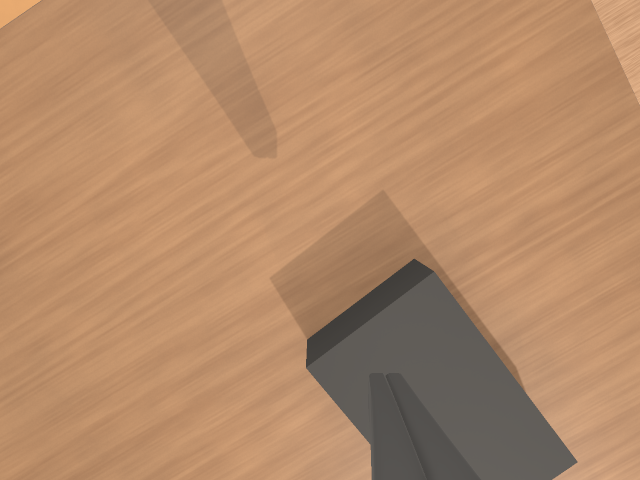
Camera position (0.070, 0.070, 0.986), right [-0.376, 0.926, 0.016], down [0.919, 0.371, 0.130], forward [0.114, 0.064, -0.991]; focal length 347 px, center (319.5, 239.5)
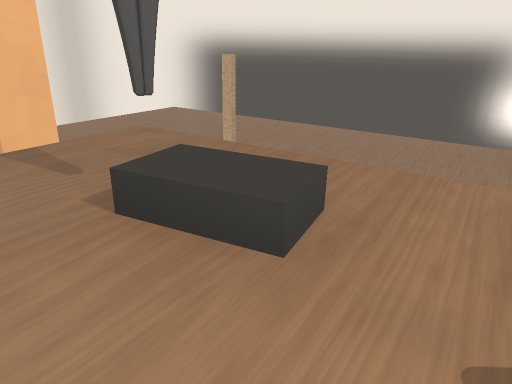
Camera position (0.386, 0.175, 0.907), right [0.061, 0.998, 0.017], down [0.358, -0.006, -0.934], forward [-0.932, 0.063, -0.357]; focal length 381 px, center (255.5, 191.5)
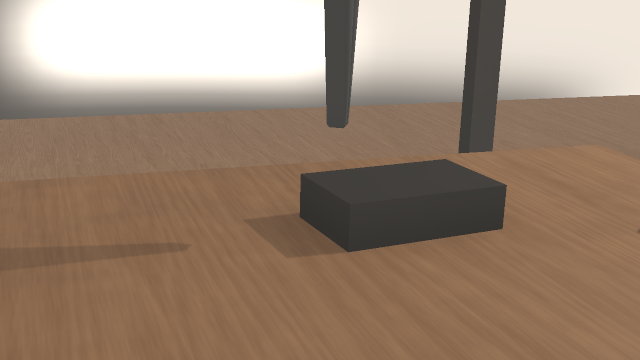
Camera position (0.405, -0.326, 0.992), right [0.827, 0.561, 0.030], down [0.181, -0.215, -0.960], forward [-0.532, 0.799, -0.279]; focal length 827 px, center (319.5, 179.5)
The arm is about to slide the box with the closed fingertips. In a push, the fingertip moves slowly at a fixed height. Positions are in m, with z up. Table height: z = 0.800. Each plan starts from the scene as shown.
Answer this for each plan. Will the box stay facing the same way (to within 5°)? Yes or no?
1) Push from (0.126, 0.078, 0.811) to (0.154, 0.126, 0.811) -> No
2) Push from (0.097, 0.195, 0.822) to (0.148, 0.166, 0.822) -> Yes
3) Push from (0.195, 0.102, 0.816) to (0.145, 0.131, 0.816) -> No
